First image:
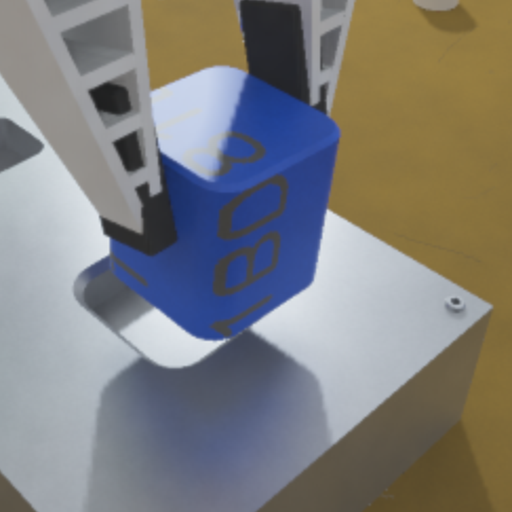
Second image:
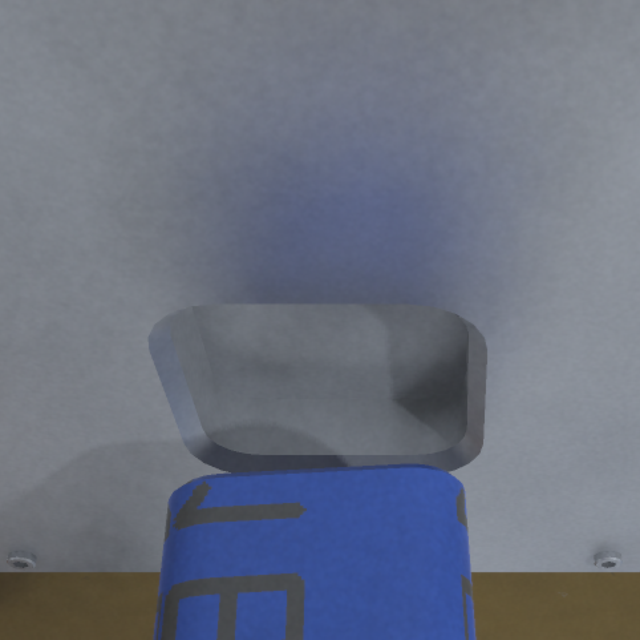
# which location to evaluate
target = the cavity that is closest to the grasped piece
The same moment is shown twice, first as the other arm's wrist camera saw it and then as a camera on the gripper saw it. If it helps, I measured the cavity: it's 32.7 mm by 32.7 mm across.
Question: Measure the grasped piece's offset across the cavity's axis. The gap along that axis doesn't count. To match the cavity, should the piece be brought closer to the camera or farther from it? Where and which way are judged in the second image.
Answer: Closer
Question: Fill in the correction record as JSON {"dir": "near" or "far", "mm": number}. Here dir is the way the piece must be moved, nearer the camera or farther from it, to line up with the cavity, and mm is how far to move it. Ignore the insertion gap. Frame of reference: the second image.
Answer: {"dir": "near", "mm": 10.0}
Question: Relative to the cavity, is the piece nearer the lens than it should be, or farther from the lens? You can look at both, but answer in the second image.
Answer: Farther
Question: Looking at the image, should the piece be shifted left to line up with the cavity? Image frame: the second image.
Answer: Yes
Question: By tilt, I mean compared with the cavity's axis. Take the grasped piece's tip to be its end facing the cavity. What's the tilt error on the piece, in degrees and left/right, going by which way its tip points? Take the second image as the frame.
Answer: 3° left
